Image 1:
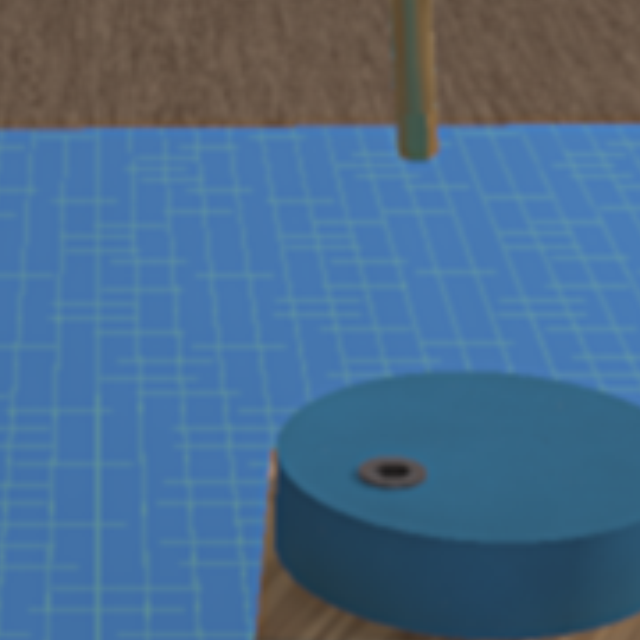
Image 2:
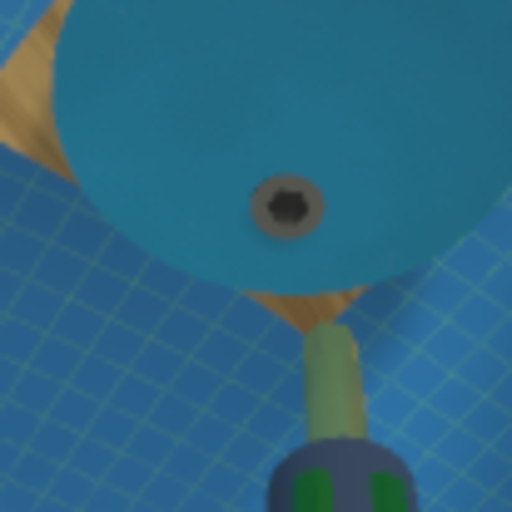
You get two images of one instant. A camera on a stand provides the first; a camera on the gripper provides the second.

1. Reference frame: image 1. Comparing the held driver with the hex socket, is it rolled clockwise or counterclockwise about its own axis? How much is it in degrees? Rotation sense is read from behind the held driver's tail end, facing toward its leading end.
Hard to tell from this view: somewhere between 8° clockwise and 22° counterclockwise. I'd look again from closer, or from another side.

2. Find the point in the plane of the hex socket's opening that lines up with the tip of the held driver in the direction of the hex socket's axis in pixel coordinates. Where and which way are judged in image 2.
[297, 205]

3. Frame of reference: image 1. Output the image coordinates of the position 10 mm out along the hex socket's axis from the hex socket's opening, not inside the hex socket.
[395, 428]

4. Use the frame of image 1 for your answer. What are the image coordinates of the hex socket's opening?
[392, 470]

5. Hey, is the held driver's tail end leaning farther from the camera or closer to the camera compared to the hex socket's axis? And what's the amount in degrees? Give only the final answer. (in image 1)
2° closer

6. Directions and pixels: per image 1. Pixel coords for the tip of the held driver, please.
[418, 156]

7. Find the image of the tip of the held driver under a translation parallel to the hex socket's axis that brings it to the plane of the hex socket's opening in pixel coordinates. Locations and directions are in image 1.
[400, 472]

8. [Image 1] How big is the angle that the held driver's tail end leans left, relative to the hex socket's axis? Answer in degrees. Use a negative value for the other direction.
6

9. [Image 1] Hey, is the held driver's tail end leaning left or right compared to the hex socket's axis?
Left

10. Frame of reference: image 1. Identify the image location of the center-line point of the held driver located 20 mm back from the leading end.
[413, 59]

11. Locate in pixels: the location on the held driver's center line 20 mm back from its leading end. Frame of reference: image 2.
[335, 412]

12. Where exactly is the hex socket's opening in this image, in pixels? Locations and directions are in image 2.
[287, 207]

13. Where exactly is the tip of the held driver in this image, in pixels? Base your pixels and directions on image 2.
[329, 341]

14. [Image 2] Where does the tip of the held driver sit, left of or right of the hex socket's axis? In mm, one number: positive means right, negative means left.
1.9
